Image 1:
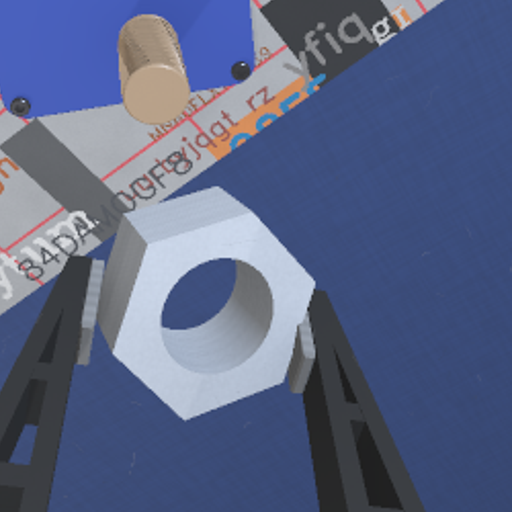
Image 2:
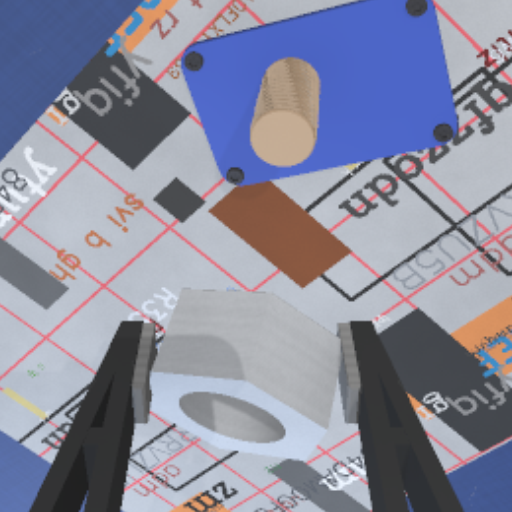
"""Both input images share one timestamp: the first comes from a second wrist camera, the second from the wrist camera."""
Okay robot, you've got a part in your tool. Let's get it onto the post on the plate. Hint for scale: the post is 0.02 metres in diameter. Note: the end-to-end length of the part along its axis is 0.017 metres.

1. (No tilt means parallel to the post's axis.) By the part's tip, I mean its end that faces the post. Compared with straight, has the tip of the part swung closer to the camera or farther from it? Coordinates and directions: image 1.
farther
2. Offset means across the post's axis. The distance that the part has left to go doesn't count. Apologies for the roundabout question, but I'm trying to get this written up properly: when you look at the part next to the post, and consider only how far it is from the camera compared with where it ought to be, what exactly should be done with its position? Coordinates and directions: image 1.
Move it farther from the camera
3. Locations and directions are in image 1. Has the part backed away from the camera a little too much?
No
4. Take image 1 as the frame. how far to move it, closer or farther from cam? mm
farther, 1.5 mm
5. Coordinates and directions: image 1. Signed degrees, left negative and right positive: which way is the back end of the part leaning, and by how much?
+14°
